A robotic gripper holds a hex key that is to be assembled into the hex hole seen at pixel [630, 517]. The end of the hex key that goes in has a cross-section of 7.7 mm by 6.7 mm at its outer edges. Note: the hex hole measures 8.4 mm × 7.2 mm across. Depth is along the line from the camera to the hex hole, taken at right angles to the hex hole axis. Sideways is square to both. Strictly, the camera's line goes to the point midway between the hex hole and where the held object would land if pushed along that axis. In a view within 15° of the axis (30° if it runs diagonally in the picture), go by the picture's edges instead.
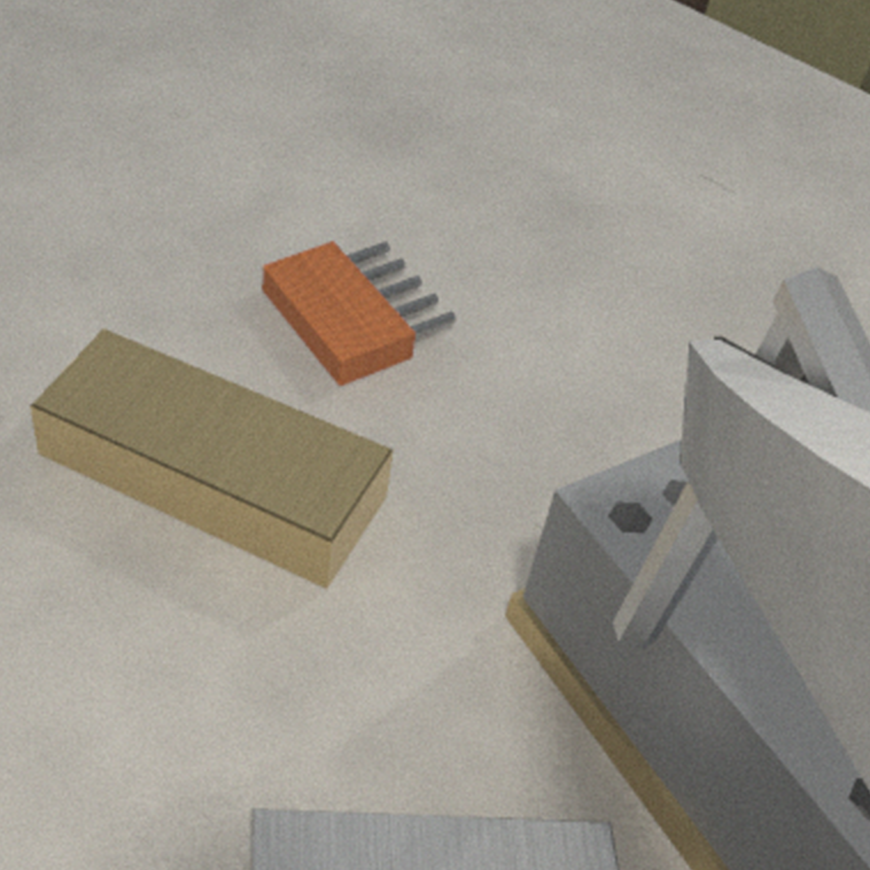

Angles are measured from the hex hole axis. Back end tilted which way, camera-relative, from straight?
Toward the camera.
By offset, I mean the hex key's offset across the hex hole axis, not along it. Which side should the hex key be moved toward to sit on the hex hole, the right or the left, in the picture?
left
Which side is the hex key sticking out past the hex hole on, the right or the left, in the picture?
right
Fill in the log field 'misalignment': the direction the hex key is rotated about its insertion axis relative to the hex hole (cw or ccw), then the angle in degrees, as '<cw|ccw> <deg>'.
cw 21.0
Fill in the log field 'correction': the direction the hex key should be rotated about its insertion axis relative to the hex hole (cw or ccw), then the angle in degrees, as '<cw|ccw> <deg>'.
ccw 21.0
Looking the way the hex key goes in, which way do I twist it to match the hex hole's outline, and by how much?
Counterclockwise, 21.0°
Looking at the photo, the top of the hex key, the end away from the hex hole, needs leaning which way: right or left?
left
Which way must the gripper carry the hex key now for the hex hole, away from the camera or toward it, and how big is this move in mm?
Away from the camera, 25.7 mm.
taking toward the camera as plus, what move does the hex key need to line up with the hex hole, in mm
-25.7 mm
